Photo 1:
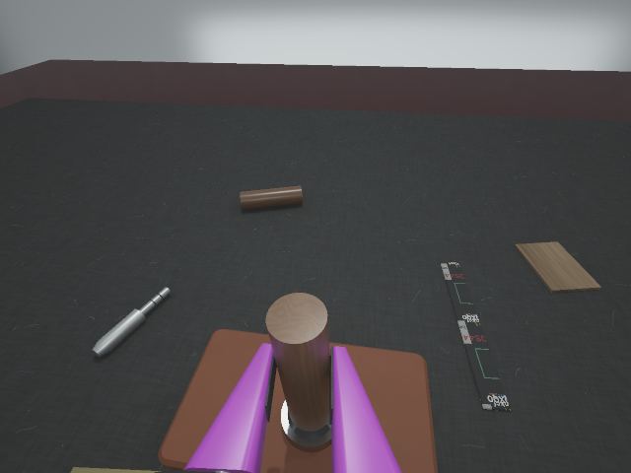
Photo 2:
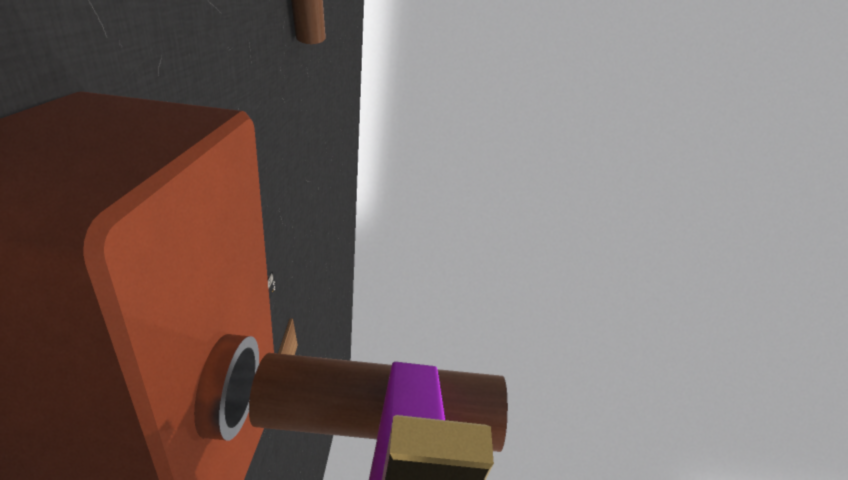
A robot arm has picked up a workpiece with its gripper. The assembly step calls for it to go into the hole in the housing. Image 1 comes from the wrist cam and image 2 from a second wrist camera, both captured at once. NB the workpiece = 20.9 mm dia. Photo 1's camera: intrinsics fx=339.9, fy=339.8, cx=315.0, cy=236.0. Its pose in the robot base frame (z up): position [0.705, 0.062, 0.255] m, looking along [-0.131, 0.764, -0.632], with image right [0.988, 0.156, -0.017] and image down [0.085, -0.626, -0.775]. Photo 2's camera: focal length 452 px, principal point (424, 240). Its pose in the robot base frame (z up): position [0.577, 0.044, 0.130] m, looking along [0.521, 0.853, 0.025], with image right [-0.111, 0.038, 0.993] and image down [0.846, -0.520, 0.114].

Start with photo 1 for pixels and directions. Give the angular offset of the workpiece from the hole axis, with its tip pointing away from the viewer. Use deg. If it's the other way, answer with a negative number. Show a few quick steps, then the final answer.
If it were straight, the workpiece would be seen about 24° from end-on
It's seen about 23° from end-on
Its rear end leans 24 - 23 = 1° toward the viewer, so its tip points away from the viewer
Final answer: 1
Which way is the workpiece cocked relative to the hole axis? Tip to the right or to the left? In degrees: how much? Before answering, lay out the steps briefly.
Tip at (310, 407)
50 mm back along its center line: (301, 349)
If it were straight, that would be at (307, 346)
The difference has a component of 5.7 px to the left
At about 2.66 px/mm, that's 5.7 / 2.66 = 2.1 mm
Its rear end leans asin(2.1 / 50) = 2° that way, so its tip points to the right
Final answer: right, 2°
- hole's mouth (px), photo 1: (311, 413)
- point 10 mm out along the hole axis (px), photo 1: (310, 403)
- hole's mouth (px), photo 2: (241, 386)
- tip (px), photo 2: (263, 389)
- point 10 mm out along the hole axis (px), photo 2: (275, 390)
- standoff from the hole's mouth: 6.5 mm
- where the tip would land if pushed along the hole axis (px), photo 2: (241, 386)
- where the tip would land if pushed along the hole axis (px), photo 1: (311, 413)
